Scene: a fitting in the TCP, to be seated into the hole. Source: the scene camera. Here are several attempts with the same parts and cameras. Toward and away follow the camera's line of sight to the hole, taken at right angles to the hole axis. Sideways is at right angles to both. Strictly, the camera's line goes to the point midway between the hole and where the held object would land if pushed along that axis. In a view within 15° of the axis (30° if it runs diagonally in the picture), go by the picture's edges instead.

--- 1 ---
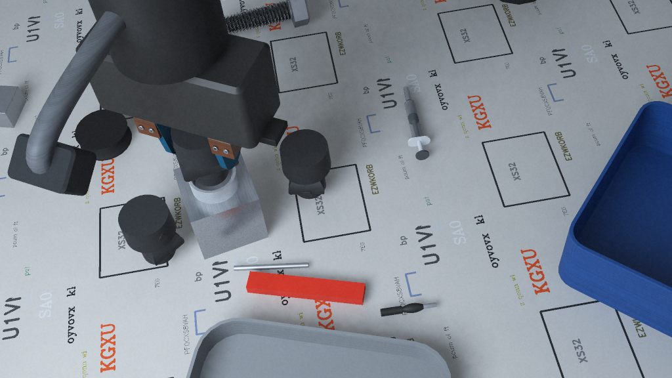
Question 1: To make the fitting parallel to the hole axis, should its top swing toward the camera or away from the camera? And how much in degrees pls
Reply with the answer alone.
0.0°
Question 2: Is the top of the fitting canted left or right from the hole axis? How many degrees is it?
0.0°
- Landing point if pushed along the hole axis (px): (211, 173)
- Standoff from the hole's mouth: 0.6 mm

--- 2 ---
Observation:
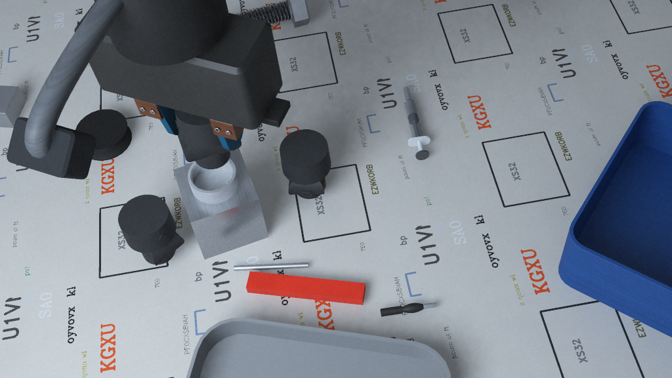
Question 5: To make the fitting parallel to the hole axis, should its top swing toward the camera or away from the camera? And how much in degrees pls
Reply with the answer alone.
Toward, 4.2°
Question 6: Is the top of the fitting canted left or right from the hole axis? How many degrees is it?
Right, 3.6°
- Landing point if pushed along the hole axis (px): (216, 167)
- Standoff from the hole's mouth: 13.4 mm

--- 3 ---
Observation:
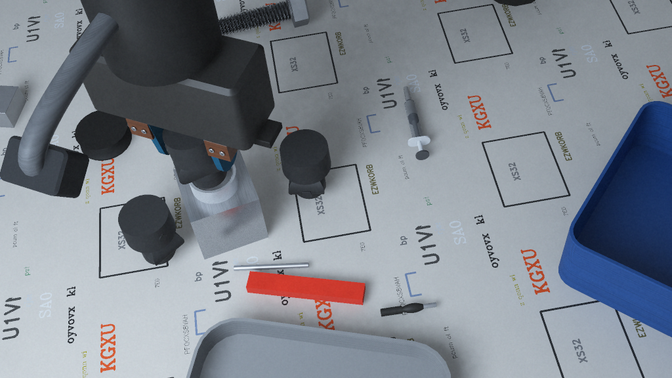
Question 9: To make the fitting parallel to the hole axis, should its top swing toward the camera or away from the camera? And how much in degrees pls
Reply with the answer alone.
Toward, 4.3°
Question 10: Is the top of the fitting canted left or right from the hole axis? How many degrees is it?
Left, 5.0°
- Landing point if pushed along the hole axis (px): (210, 176)
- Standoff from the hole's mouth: 1.6 mm

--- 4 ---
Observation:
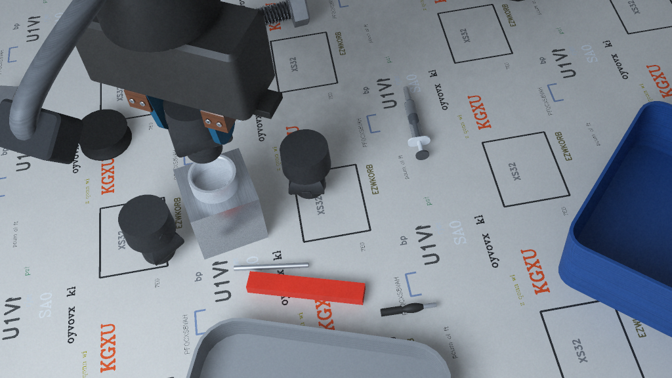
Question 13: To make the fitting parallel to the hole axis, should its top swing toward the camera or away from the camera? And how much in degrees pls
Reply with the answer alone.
Toward, 2.3°
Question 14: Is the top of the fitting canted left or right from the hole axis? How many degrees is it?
Right, 1.2°
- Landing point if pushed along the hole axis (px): (211, 169)
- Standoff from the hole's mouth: 23.4 mm

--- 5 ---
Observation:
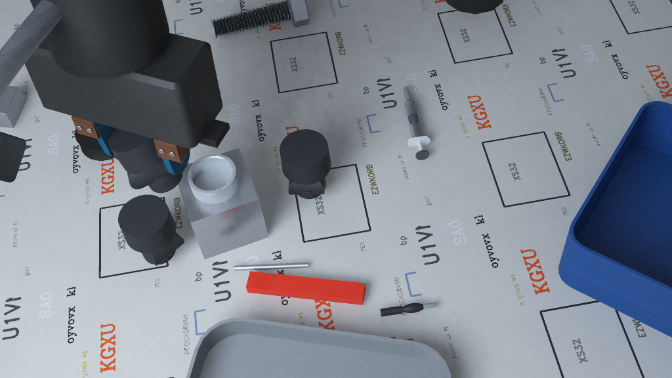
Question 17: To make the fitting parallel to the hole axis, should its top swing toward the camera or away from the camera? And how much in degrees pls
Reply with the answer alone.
Toward, 12.0°
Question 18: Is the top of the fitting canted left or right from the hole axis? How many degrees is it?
Left, 11.5°
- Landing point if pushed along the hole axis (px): (168, 183)
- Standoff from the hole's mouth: 3.7 mm

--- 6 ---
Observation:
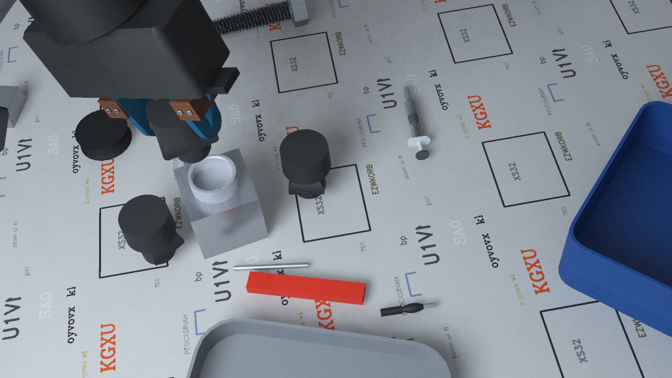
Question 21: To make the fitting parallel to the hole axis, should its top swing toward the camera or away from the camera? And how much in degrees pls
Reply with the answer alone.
Away, 2.0°
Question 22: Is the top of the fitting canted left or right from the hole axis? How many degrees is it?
Left, 4.7°
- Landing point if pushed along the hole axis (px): (200, 168)
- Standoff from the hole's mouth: 22.8 mm

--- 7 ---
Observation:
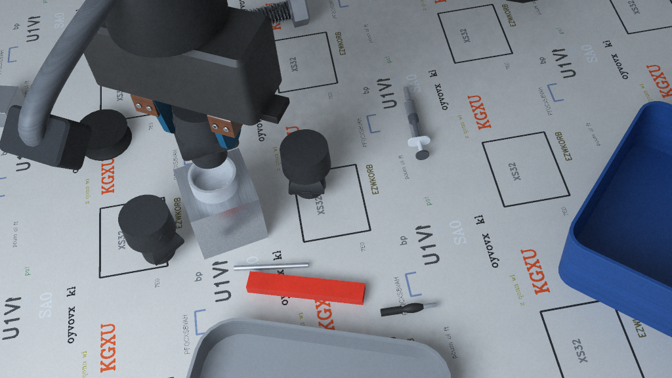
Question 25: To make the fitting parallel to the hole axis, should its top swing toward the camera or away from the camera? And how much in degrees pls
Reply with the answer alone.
Toward, 5.0°
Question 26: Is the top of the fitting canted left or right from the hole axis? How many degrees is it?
Right, 4.6°
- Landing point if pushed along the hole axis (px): (215, 174)
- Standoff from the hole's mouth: 21.4 mm

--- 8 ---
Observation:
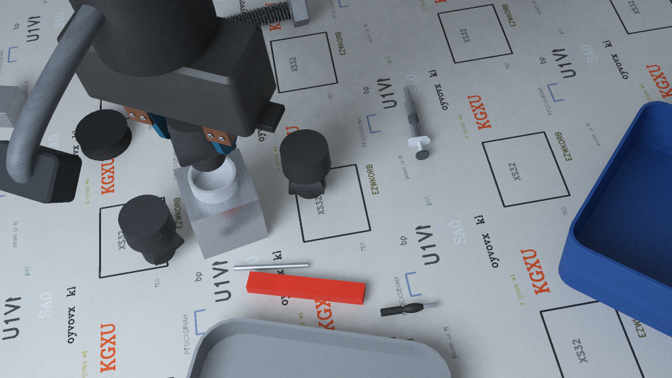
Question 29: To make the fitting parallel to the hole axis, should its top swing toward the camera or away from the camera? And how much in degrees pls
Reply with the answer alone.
0.0°
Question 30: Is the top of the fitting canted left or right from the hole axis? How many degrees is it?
0.0°
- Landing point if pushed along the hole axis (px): (215, 180)
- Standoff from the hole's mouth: 27.1 mm
